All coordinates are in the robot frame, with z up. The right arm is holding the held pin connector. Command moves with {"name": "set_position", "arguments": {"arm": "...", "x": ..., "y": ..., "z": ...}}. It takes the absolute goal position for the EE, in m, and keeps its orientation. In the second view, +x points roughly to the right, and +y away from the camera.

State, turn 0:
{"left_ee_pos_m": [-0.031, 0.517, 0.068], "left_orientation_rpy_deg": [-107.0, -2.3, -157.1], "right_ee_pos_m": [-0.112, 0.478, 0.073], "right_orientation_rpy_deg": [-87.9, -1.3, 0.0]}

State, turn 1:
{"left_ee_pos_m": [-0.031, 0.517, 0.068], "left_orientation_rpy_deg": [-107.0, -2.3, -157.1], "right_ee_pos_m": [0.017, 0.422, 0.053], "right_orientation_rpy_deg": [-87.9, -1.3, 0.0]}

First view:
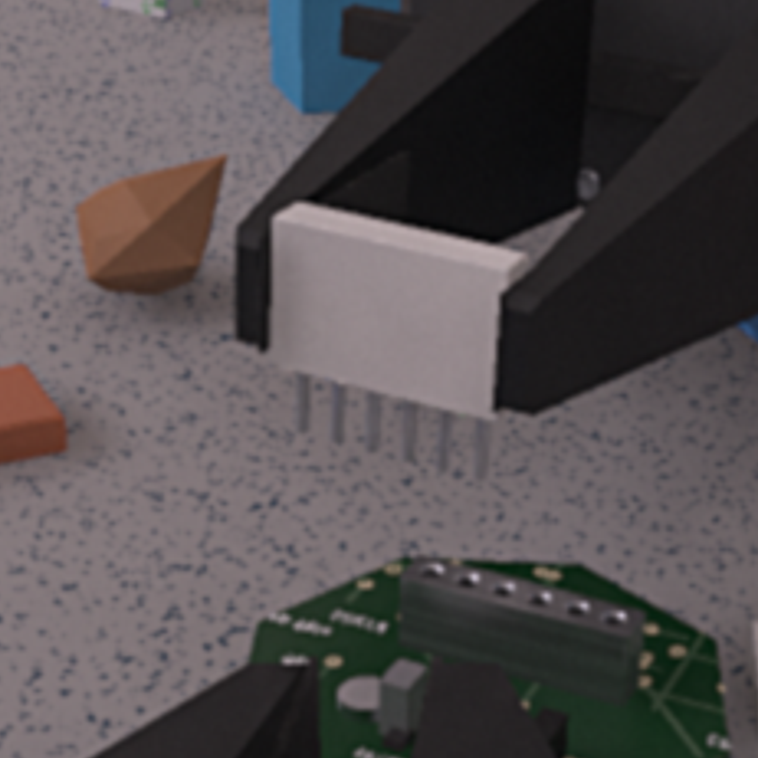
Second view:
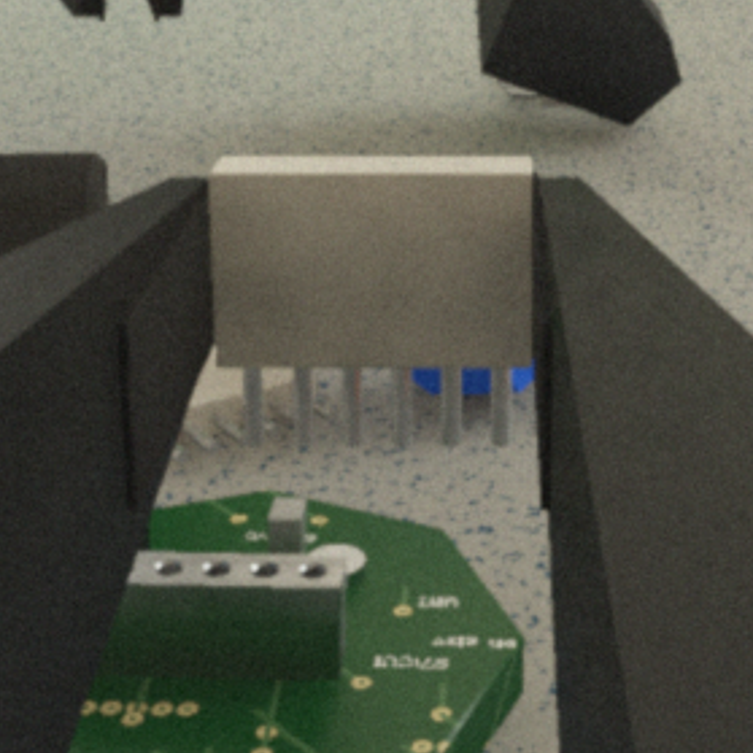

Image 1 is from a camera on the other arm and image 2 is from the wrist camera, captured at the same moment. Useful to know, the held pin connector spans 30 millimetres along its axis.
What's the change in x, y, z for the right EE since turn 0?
[0.129, -0.056, -0.020]
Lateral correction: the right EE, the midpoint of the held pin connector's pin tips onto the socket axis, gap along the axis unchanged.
{"name": "set_position", "arguments": {"arm": "right", "x": -0.002, "y": 0.423, "z": 0.053}}
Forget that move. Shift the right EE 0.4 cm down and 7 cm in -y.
{"name": "set_position", "arguments": {"arm": "right", "x": 0.017, "y": 0.352, "z": 0.049}}
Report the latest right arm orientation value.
[-87.9, -1.3, 0.0]
